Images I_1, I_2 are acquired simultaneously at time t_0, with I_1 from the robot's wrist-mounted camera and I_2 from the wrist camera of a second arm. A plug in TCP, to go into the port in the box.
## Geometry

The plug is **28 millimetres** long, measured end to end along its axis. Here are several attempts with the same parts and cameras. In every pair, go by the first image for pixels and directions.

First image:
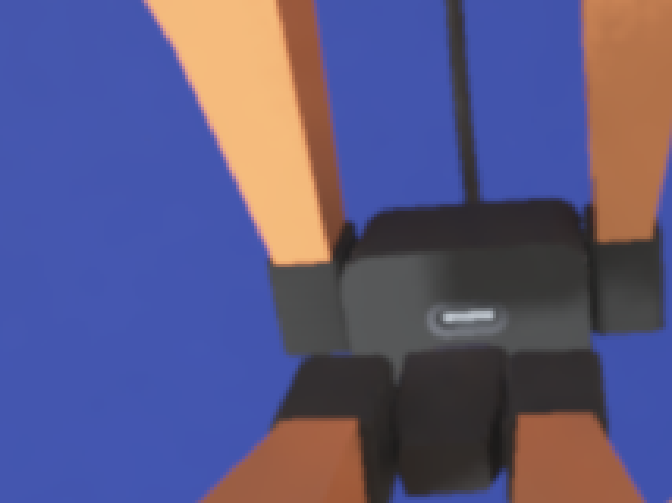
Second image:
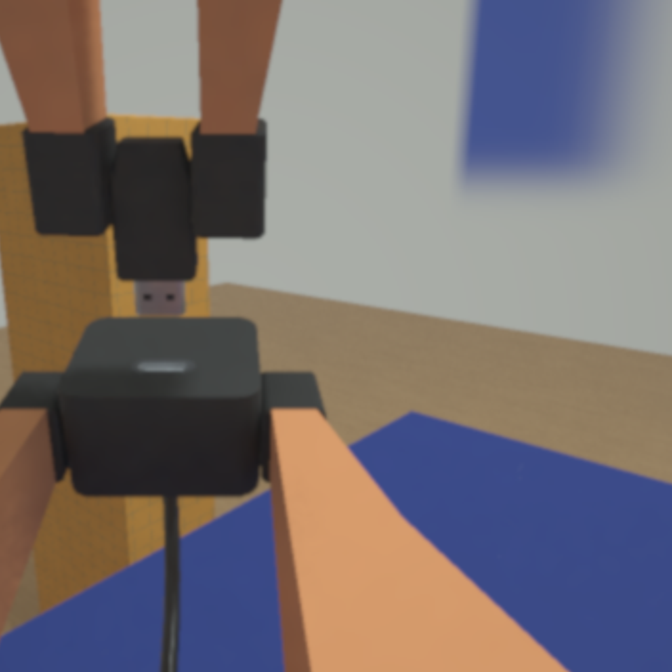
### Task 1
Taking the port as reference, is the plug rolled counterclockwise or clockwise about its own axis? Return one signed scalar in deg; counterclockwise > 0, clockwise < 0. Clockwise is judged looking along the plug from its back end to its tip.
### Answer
0
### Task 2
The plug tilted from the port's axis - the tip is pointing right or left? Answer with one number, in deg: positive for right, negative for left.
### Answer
0
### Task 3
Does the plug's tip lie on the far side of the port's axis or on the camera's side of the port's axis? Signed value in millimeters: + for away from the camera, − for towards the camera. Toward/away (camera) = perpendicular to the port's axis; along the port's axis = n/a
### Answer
0.2
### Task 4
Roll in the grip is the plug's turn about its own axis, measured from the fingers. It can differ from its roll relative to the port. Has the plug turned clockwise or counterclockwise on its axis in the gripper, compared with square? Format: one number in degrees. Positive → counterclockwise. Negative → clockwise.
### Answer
3
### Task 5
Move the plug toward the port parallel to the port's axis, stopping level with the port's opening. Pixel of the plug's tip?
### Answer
(467, 319)
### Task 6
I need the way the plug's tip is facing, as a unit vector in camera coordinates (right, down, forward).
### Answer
[-0.02, -0.39, 0.92]

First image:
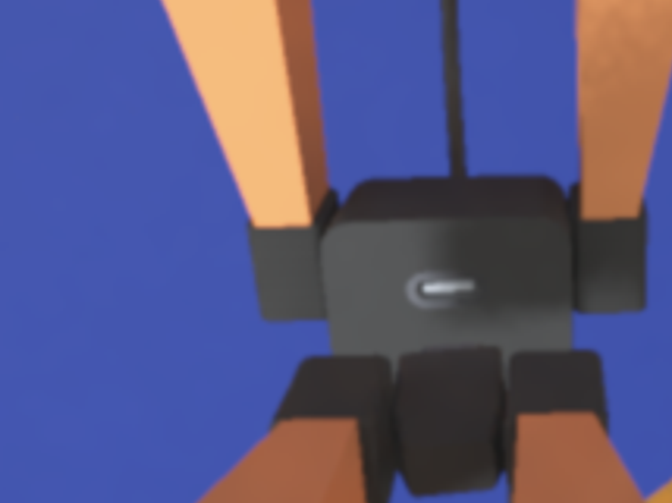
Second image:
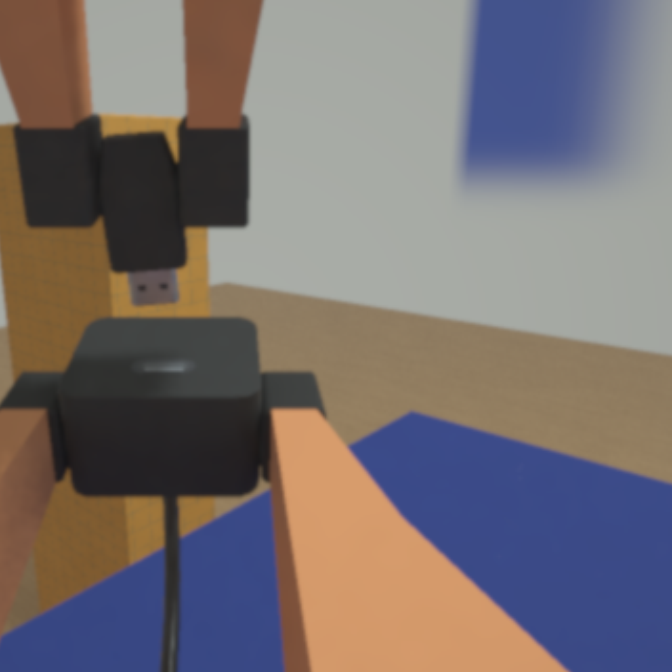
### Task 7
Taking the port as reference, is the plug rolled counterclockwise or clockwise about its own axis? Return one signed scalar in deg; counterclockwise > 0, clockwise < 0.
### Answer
2
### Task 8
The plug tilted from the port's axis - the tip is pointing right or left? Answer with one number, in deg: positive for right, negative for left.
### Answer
-4
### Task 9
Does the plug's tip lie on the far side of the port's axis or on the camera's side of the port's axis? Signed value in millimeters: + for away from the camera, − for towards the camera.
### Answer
4.0
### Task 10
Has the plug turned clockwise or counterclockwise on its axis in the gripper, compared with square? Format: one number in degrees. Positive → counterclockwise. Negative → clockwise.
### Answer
2
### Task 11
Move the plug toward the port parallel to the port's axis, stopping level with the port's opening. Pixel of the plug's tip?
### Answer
(459, 320)
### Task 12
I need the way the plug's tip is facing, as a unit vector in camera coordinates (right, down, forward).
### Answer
[-0.08, -0.38, 0.92]

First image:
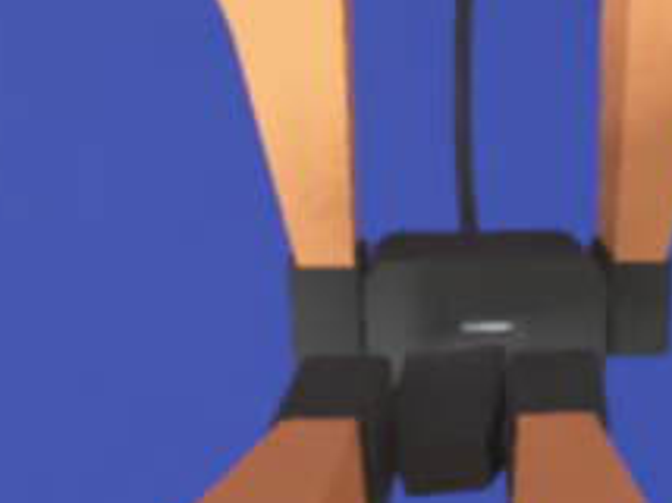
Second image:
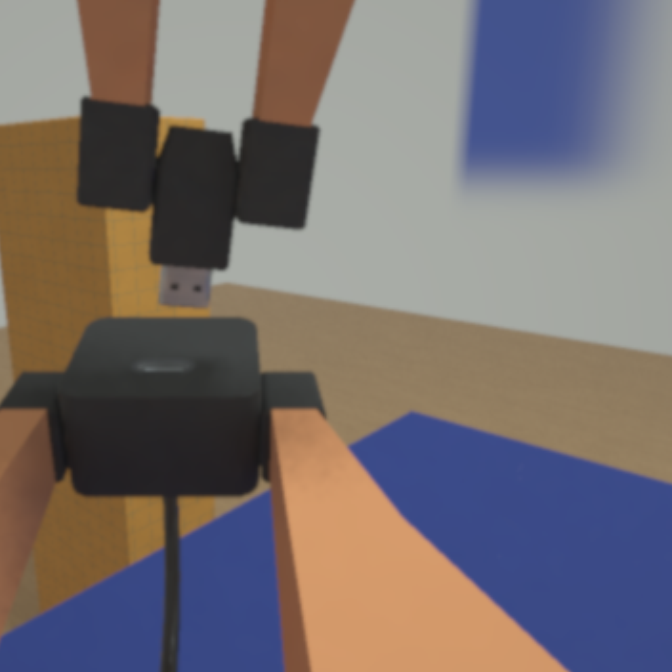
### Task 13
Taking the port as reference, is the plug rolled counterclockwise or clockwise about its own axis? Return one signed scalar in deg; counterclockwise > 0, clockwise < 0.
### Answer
8
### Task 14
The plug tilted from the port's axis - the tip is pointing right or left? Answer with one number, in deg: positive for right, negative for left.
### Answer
8
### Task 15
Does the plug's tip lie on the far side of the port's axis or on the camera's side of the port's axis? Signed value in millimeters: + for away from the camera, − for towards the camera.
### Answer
-1.0
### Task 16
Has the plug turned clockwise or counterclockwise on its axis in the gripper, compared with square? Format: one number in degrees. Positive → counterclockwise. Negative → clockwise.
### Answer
5
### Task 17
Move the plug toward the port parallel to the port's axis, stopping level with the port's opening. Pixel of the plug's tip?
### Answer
(459, 327)
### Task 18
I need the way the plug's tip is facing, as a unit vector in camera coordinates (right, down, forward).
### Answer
[-0.01, -0.38, 0.92]
